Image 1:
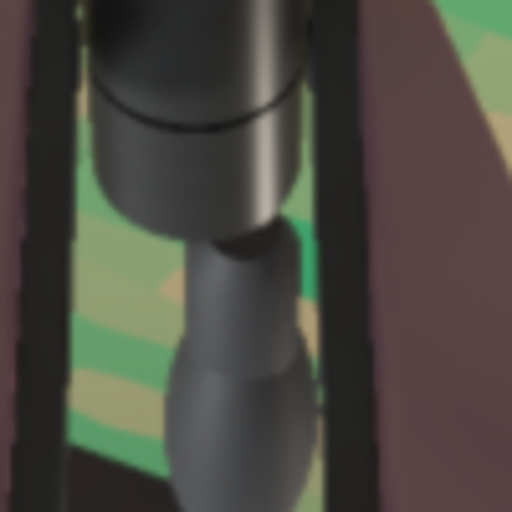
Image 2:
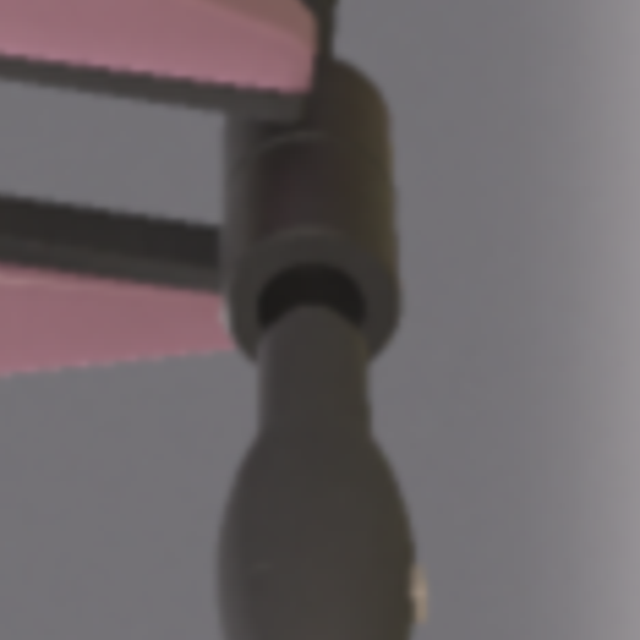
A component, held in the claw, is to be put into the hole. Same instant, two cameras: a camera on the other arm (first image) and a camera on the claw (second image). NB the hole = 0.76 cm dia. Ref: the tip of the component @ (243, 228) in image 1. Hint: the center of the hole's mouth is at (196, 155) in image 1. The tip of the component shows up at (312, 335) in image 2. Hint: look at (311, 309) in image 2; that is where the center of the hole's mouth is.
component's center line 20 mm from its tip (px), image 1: (241, 389)
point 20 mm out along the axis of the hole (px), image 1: (198, 327)
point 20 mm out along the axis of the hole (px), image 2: (315, 489)
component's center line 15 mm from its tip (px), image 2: (314, 474)
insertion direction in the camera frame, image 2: [-0.02, -0.75, 0.66]
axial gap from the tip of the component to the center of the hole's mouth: 7 mm
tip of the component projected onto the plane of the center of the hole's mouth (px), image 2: (310, 273)
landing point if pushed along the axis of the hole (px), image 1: (244, 161)
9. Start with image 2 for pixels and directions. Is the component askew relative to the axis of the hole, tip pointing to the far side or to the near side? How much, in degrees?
0 degrees
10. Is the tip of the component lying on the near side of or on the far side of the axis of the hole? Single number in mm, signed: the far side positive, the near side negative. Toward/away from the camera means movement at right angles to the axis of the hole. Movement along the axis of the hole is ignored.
-3
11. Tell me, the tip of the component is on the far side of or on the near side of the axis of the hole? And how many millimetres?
3 mm to the near side
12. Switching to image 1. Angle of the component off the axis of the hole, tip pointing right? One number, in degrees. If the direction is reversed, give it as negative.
0
